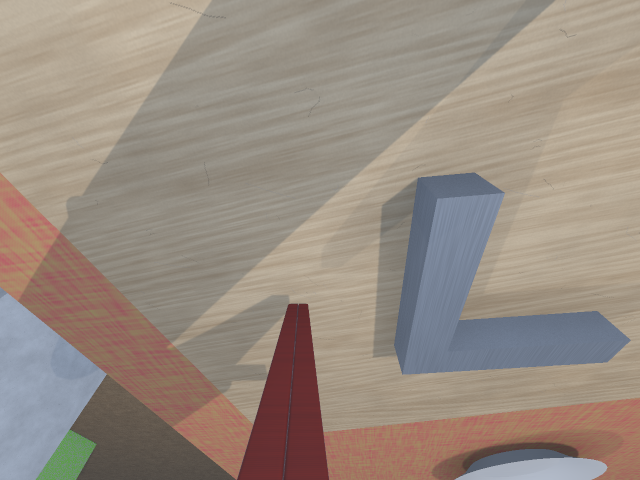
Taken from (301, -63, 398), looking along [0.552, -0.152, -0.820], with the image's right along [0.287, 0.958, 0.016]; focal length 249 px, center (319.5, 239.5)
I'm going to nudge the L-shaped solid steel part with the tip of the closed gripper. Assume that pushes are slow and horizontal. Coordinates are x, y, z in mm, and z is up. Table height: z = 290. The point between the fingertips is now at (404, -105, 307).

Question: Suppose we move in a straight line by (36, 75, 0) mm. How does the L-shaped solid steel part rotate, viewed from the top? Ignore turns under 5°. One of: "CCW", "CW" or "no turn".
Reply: no turn

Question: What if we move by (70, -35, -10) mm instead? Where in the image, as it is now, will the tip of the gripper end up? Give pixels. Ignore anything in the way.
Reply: (286, 365)

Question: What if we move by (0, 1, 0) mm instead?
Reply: (301, 309)

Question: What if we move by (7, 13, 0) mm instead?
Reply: (324, 313)

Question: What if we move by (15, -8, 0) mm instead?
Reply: (295, 328)
